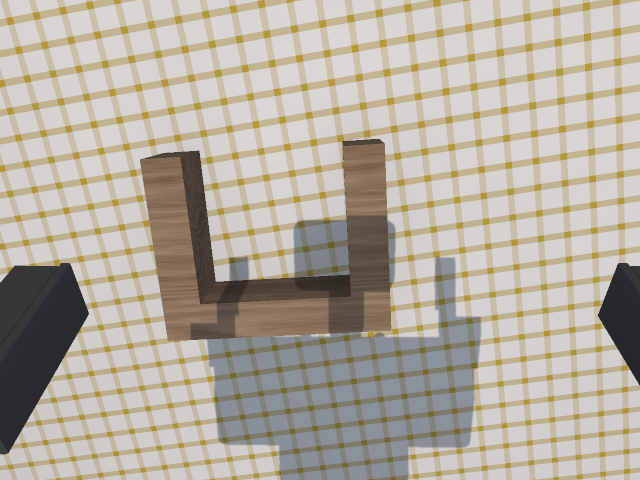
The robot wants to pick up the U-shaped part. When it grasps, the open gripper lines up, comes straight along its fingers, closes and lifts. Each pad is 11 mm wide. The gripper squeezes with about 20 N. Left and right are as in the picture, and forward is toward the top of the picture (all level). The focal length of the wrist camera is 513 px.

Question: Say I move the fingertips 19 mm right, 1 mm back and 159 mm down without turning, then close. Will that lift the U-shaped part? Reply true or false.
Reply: true
